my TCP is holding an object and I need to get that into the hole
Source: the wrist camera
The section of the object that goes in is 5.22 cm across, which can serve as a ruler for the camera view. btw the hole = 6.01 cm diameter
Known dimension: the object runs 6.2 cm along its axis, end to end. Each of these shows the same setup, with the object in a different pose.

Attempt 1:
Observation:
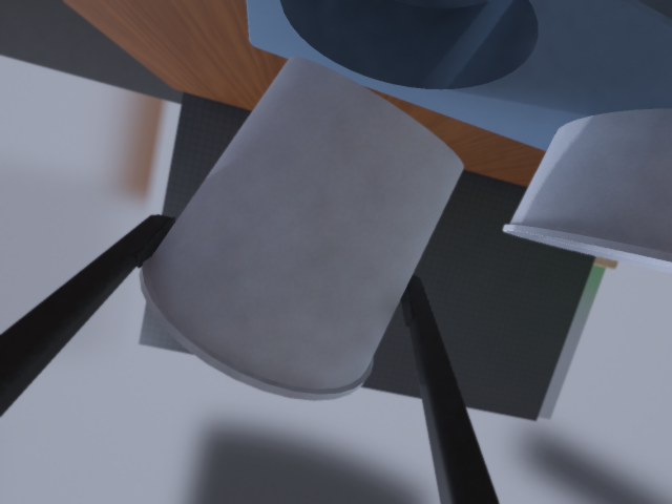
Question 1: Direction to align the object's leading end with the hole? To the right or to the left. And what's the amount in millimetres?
Right, 0.8 mm
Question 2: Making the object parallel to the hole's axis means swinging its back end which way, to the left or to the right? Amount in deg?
Right, 17°
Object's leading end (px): (376,118)
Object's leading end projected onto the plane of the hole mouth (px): (395,44)

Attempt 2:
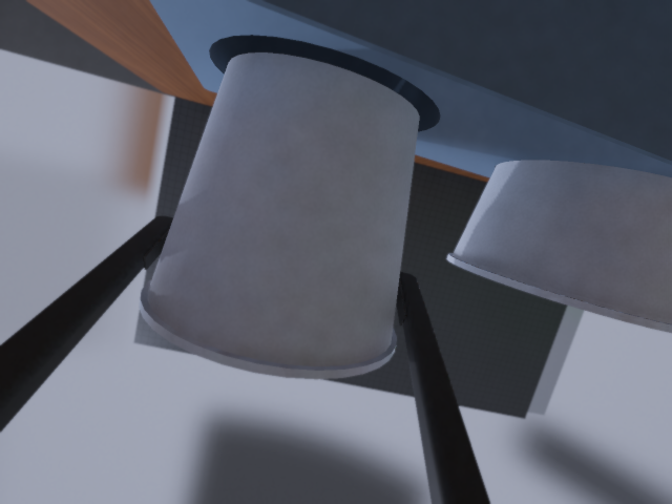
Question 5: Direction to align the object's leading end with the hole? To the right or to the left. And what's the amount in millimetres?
Right, 0.2 mm
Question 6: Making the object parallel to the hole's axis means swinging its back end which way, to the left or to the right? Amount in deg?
0°
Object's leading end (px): (325,100)
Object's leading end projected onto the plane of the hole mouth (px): (326,99)

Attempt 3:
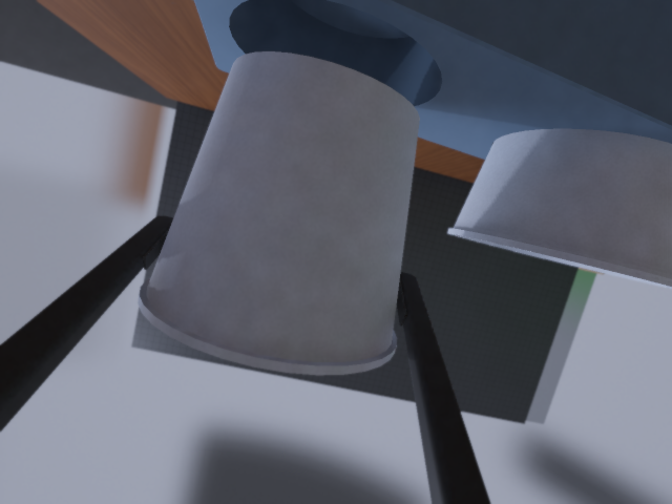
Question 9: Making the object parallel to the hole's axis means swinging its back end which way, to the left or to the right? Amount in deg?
0°
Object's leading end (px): (327,102)
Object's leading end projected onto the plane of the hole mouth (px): (337,62)

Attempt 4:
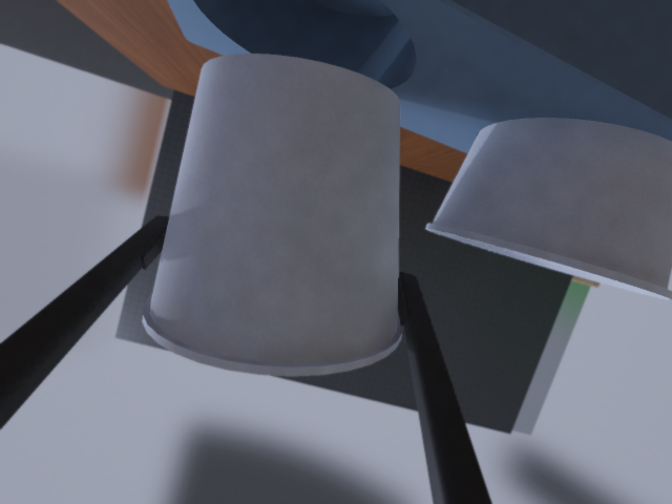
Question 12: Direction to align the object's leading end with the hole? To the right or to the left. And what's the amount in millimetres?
Left, 3.9 mm
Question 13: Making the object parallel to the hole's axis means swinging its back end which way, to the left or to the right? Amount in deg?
Left, 10°
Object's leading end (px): (304,95)
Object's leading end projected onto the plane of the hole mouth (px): (318,45)

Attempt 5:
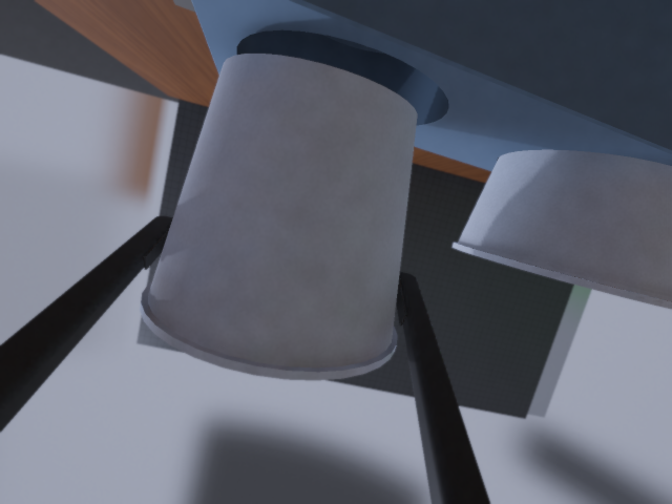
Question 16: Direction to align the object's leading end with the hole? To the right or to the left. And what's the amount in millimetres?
Right, 5.0 mm
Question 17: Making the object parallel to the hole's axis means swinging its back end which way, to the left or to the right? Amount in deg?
Left, 1°
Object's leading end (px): (322,99)
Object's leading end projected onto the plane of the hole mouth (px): (327,79)

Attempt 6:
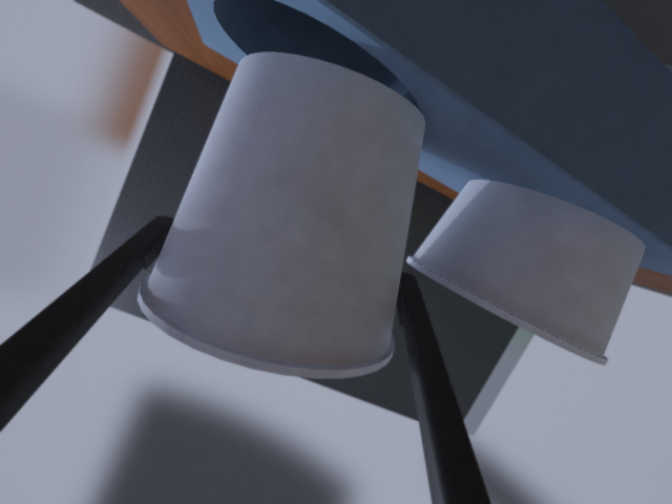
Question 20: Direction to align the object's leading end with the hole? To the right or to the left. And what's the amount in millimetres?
Left, 5.8 mm
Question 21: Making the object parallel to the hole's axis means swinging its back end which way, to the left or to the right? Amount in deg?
Left, 9°
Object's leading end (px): (333,103)
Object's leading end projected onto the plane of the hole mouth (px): (340,88)

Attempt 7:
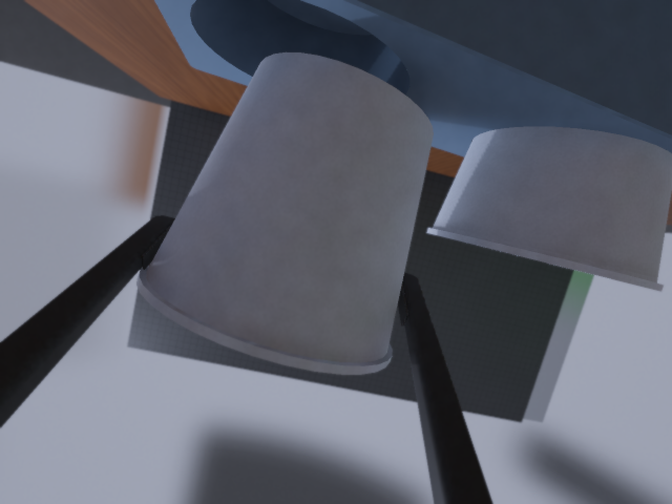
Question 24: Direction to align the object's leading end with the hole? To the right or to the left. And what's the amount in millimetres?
Left, 14.3 mm
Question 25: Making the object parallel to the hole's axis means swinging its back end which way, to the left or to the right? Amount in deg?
Right, 7°
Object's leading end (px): (345,111)
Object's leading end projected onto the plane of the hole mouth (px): (353,79)

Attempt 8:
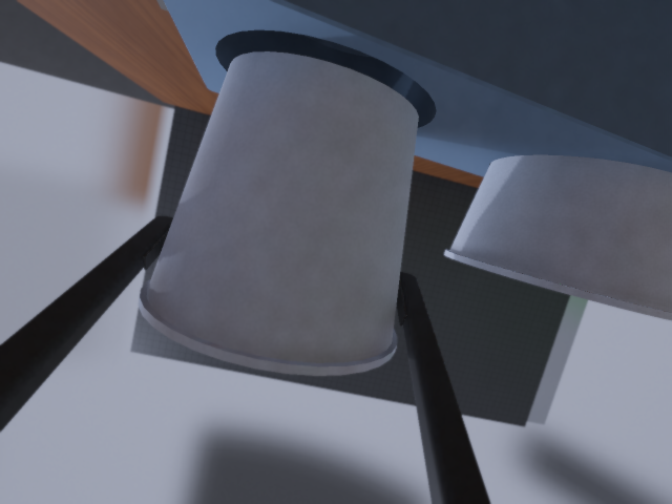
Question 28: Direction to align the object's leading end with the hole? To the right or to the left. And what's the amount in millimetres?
0.0 mm
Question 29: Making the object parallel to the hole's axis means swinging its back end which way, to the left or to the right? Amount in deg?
0°
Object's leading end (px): (326,101)
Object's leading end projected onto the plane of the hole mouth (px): (327,94)
